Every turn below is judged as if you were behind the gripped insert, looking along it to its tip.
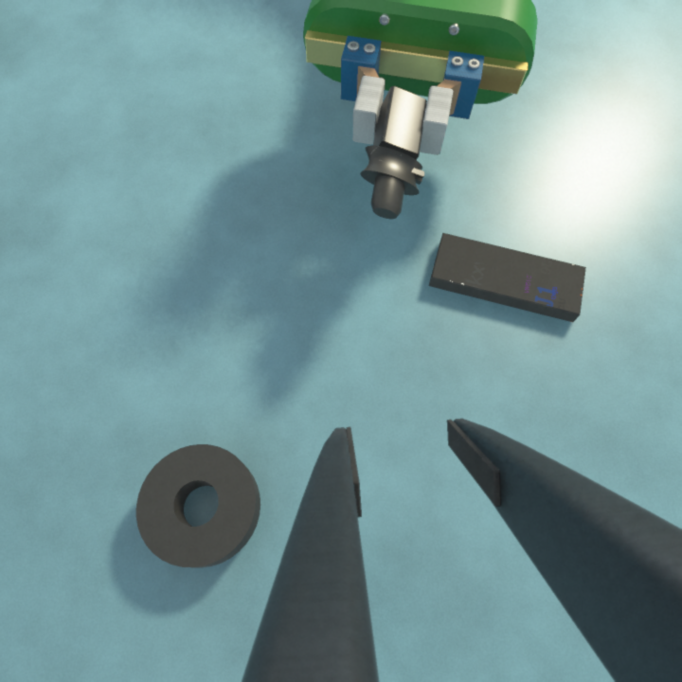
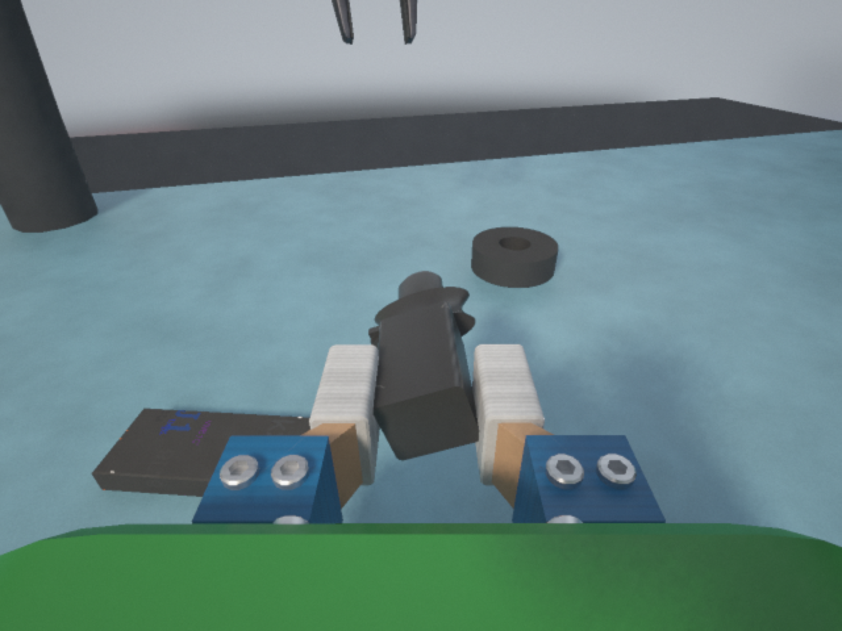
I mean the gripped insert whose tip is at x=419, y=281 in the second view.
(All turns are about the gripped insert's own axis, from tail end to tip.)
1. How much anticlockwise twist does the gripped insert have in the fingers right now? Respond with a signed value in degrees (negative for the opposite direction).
+18
